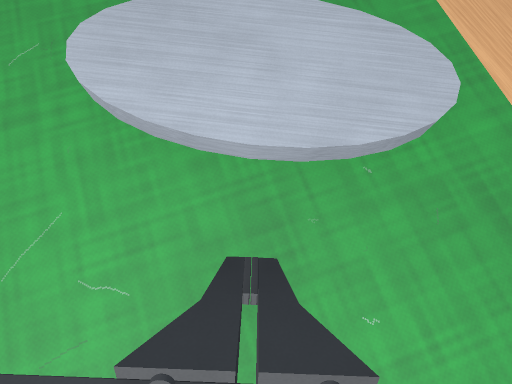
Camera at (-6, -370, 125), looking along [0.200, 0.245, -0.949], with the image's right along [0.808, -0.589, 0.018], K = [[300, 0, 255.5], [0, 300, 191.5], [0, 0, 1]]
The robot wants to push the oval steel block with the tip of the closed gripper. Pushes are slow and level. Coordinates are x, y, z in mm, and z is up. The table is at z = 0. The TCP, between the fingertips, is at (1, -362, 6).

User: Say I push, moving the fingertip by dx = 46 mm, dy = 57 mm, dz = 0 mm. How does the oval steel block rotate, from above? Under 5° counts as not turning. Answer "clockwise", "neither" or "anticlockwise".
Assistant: neither

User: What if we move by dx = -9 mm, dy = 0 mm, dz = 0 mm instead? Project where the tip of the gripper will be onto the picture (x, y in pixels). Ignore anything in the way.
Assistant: (232, 275)
